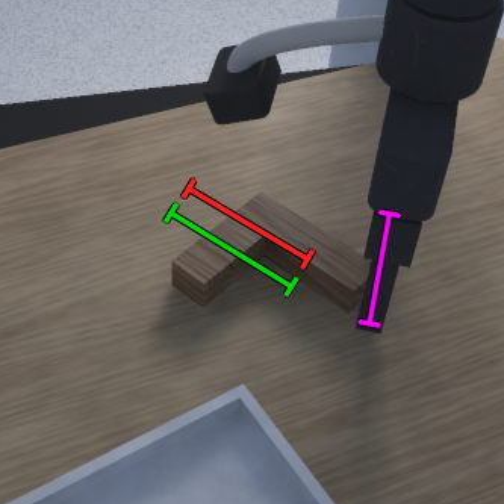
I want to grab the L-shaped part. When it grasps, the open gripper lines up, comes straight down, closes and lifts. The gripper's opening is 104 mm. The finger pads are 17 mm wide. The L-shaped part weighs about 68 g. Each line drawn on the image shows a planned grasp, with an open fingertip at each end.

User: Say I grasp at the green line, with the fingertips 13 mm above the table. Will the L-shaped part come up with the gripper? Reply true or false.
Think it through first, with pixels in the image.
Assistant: Open fingertips: (170, 213) and (291, 286)
Way in: clear.
The fingers overlap it by 11 mm from their tips.
Width at the pads: 29 mm
Once gripped, the pads press on it head-on.
Weight: about 68 g
Center of mass: (272, 253), 29 mm horizontally from the middle of where it's gripped
The pads can hold that.
Answer: true
